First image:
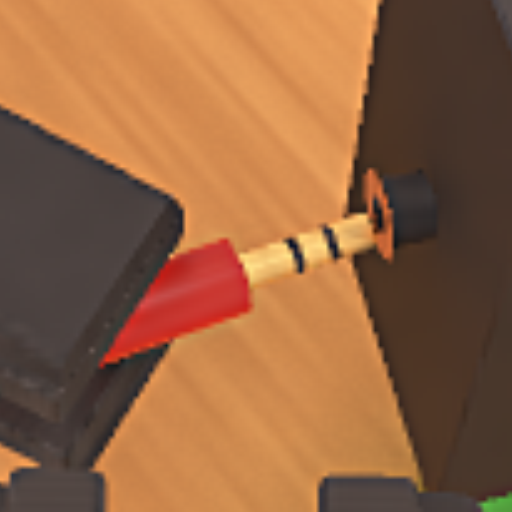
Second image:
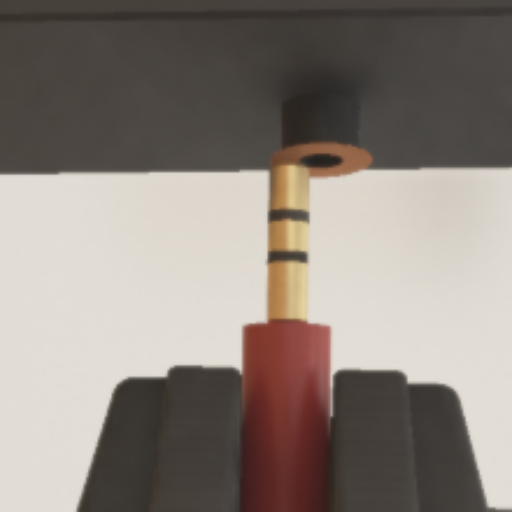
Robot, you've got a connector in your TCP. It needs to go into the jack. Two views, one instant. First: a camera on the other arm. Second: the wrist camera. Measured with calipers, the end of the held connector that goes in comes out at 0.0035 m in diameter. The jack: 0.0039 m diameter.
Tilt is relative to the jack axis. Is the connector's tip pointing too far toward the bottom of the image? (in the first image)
No
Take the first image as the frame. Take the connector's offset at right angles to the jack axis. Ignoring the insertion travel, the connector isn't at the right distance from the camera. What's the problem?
It's too far from the camera.
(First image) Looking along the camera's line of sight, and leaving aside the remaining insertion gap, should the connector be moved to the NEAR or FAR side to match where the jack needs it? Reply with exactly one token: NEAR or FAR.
NEAR
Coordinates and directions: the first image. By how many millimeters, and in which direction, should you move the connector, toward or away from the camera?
2.5 mm toward the camera
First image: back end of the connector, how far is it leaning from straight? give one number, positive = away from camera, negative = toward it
-1.8°
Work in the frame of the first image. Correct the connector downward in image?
No
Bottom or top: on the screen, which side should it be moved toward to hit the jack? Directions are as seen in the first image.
top
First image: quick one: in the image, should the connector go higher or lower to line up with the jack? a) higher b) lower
a
